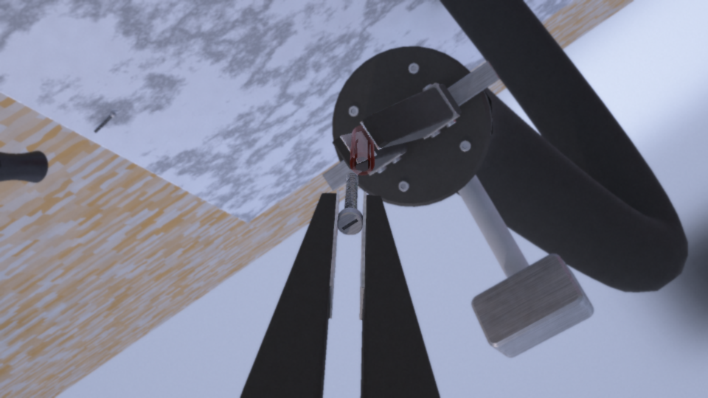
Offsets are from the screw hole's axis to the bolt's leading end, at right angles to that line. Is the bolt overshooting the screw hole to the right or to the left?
left
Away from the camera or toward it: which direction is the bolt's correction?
Away from the camera.
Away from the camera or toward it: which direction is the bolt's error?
Toward the camera.
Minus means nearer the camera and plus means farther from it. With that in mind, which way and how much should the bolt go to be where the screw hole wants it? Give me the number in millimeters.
+2.6 mm
